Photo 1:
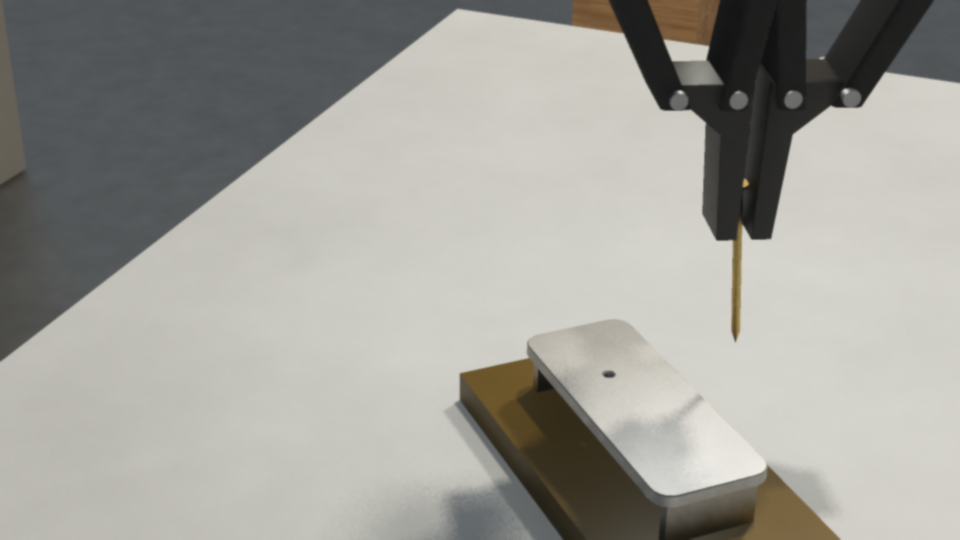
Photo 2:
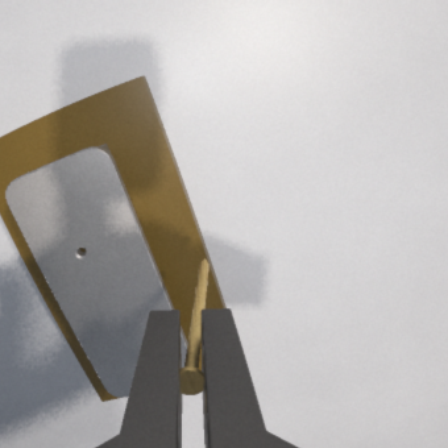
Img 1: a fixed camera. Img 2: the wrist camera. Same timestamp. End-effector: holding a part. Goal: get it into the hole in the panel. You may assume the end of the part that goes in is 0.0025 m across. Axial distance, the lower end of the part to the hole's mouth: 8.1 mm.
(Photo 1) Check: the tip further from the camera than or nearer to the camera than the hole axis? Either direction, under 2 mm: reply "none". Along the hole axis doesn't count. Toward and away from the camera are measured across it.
further
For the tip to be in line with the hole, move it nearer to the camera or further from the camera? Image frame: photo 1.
nearer
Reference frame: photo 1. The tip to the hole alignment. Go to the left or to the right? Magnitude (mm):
34.1 mm left
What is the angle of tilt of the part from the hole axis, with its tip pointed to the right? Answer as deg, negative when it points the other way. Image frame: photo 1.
+4
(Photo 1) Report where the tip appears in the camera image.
(735, 342)
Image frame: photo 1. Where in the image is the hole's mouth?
(608, 374)
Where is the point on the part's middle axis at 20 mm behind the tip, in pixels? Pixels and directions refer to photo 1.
(736, 279)
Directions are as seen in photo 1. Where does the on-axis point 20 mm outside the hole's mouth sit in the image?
(612, 312)
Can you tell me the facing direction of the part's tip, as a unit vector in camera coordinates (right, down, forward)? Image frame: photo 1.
[0.06, 0.87, 0.49]
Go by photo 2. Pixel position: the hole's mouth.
(81, 252)
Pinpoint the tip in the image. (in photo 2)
(204, 259)
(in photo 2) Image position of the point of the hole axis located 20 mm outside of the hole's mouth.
(63, 285)
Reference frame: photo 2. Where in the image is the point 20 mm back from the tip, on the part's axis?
(200, 296)
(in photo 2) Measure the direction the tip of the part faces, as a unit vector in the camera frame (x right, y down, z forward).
[0.12, -0.53, 0.84]
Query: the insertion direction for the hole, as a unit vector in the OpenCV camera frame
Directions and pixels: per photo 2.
[0.04, -0.53, 0.85]
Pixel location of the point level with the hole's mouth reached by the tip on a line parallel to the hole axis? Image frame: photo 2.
(204, 247)
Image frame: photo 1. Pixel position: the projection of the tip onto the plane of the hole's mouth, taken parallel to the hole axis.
(732, 366)
